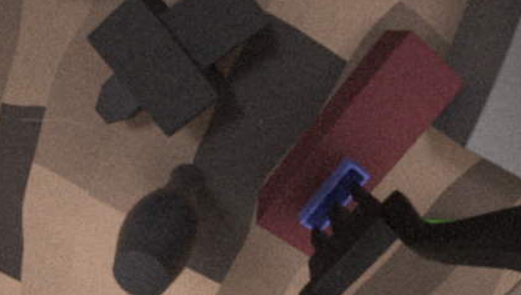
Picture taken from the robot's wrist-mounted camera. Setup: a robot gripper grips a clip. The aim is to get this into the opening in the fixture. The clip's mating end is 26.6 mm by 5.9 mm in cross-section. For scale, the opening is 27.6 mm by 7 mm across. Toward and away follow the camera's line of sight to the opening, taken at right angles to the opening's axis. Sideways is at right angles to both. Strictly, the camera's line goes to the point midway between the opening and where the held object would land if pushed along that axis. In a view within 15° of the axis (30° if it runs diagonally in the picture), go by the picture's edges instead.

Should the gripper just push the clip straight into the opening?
Yes. It's lined up and straight, so guide it straight in.
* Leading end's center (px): (338, 210)
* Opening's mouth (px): (334, 200)
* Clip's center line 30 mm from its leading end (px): (354, 259)
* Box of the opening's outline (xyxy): [304, 166, 365, 231]
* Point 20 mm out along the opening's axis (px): (343, 227)
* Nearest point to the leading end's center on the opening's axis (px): (338, 210)
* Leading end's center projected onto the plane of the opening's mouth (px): (334, 200)
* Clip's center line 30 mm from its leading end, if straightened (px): (354, 259)
